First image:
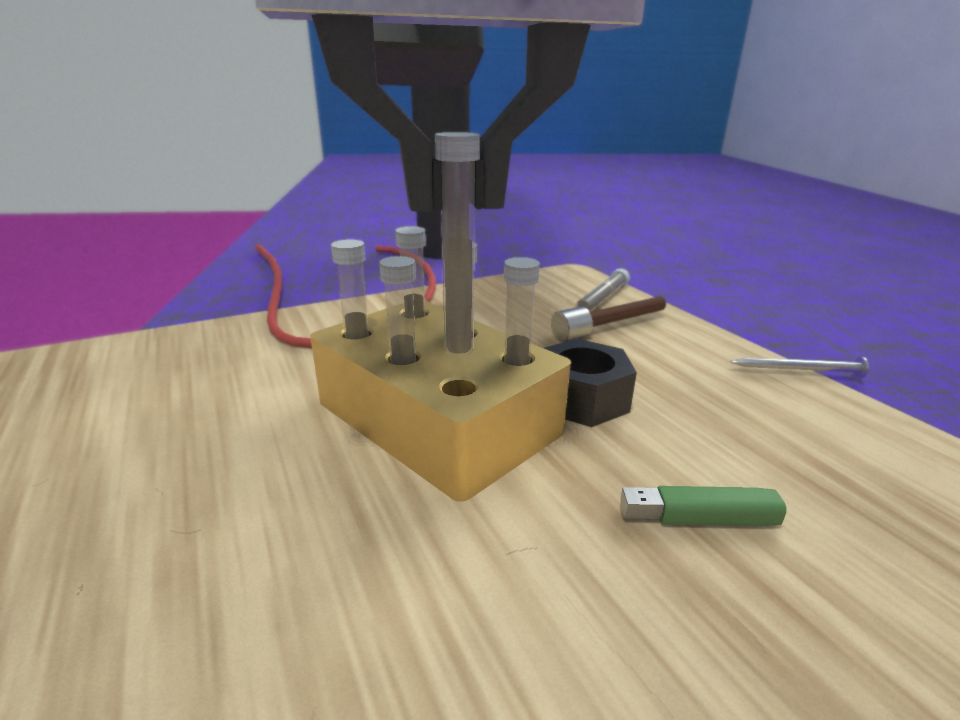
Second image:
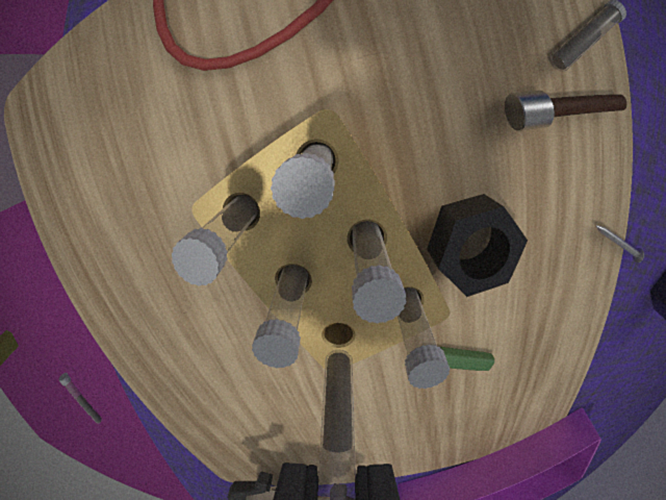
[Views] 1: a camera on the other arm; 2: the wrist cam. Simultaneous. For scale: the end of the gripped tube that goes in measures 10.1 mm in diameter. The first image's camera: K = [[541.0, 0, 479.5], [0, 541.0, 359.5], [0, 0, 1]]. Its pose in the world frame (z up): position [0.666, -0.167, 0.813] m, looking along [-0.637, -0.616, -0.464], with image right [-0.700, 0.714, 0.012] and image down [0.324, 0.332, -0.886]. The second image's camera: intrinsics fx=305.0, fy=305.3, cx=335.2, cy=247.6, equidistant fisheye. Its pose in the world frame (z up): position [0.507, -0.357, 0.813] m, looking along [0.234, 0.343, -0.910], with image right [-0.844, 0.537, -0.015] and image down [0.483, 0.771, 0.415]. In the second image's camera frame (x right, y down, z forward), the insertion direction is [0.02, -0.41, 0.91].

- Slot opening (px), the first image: [458, 385]
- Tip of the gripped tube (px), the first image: [459, 350]
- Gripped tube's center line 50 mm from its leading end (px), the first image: [457, 201]
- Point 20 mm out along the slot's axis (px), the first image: [458, 334]
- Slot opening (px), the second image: [338, 335]
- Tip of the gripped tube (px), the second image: [338, 358]
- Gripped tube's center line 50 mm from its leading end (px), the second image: [336, 482]
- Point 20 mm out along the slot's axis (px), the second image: [338, 370]
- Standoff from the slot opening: 13.7 mm
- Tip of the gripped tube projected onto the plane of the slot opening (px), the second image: [339, 334]
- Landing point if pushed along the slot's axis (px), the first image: [459, 385]

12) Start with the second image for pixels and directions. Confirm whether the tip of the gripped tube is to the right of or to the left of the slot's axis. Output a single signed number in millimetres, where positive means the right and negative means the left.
0.2

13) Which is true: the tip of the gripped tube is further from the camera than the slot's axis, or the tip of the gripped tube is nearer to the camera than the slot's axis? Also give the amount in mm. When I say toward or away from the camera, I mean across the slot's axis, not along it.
Nearer, 0.5 mm
